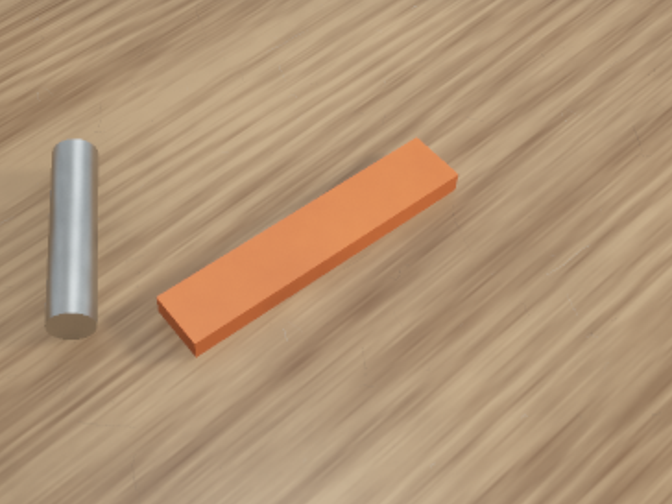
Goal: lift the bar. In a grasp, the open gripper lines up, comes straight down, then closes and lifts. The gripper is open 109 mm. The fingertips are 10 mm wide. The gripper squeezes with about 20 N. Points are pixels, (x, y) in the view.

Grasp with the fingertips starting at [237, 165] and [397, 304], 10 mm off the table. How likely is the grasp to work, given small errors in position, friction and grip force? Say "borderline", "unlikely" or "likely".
borderline
